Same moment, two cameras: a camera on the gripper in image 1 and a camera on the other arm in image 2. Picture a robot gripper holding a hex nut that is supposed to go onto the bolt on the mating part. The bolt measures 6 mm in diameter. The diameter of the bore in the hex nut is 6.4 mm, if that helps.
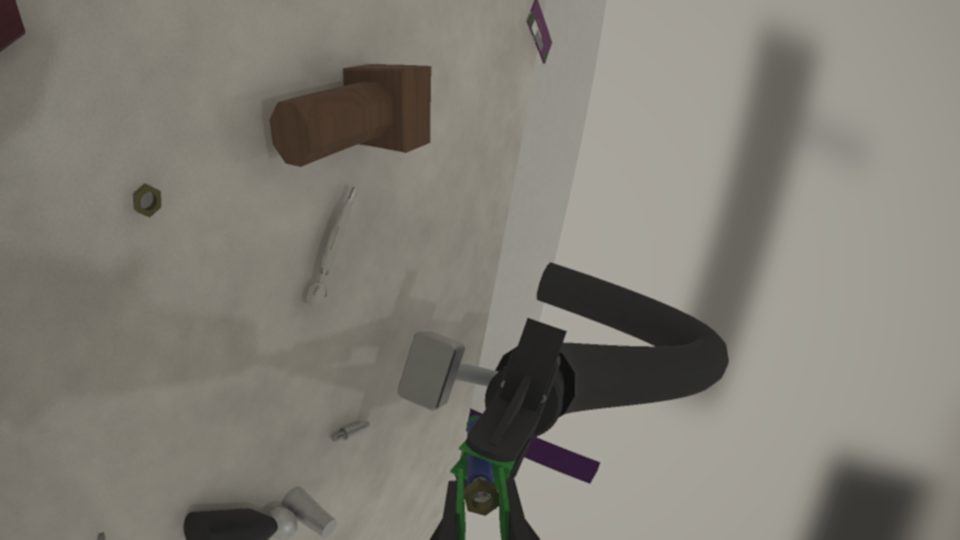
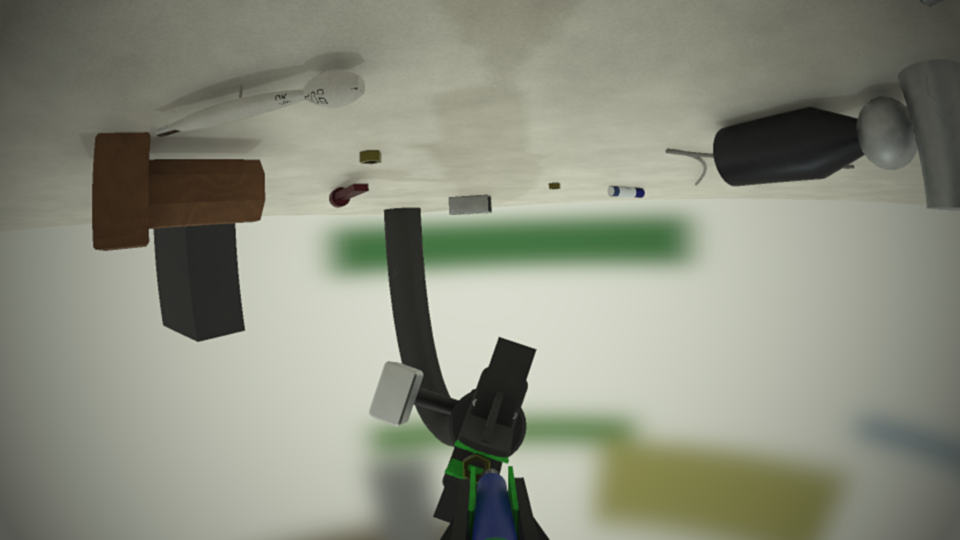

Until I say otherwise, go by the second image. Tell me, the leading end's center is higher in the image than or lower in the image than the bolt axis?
Higher

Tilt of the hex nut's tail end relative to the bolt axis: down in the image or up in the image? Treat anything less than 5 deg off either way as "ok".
ok
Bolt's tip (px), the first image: [481, 503]
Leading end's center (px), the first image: [481, 493]
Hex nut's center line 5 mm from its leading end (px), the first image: [482, 500]
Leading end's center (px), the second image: [476, 469]
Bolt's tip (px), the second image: [491, 476]
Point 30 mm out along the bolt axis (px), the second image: [490, 459]
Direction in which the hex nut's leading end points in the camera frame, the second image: [0.04, -0.28, -0.96]
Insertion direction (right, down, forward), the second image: [-0.02, -0.28, -0.96]
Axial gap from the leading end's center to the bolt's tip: 2.7 mm
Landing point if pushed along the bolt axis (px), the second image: [476, 470]
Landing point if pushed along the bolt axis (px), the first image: [480, 489]
